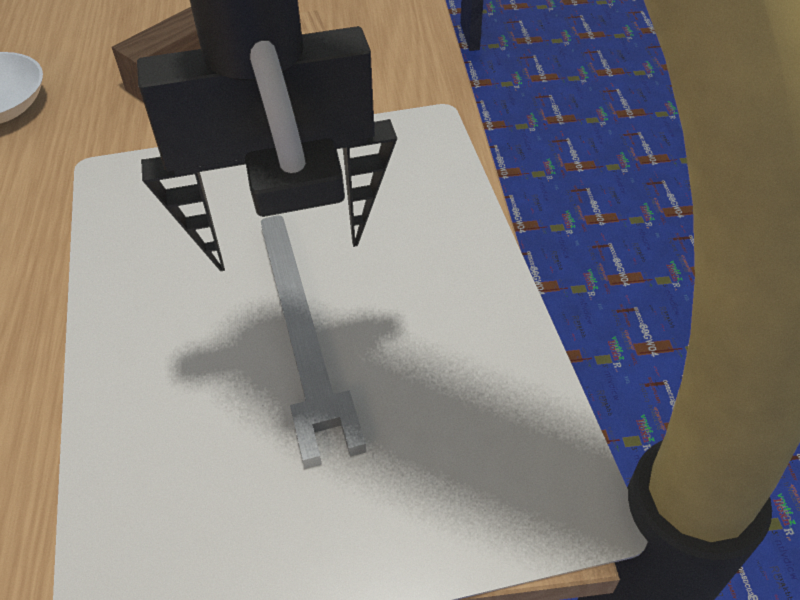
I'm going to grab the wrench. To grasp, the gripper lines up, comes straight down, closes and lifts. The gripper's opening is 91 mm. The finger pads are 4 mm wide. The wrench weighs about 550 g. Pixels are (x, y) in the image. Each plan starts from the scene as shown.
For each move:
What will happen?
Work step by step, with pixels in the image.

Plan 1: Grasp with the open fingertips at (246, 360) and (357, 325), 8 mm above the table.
Way in: clear.
The fingers overlap it by 4 mm from their tips.
Width at the pads: 20 mm
Once gripped, the pads press on it about 5° from head-on.
Weight: about 550 g
Center of mass: (302, 335), 8 mm horizontally from the middle of where it's gripped
The pads can hold that.
Answer: It's held firmly, and lifts cleanly.

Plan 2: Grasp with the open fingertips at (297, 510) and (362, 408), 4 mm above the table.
Way in: clear.
The fingers overlap it by 8 mm from their tips.
They meet a corner or a slope.
That's too steep for friction to hold.
Answer: It slips out as the fingers close.

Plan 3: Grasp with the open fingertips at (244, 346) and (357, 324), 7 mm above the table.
Way in: clear.
The fingers overlap it by 5 mm from their tips.
Width at the pads: 20 mm
Once gripped, the pads press on it head-on.
Weight: about 550 g
Center of mass: (302, 335), 0 mm horizontally from the middle of where it's gripped
The pads can hold that.
Answer: It's held firmly, and lifts cleanly.

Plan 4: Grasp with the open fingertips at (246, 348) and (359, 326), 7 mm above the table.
Way in: clear.
The fingers overlap it by 5 mm from their tips.
Width at the pads: 20 mm
Once gripped, the pads press on it head-on.
Weight: about 550 g
Center of mass: (302, 335), 2 mm horizontally from the middle of where it's gripped
The pads can hold that.
Answer: It's held firmly, and lifts cleanly.

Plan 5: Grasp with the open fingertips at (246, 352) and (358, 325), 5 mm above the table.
Way in: clear.
The fingers overlap it by 7 mm from their tips.
Width at the pads: 20 mm
Once gripped, the pads press on it head-on.
Weight: about 550 g
Center of mass: (302, 335), 2 mm horizontally from the middle of where it's gripped
The pads can hold that.
Answer: It's held firmly, and lifts cleanly.
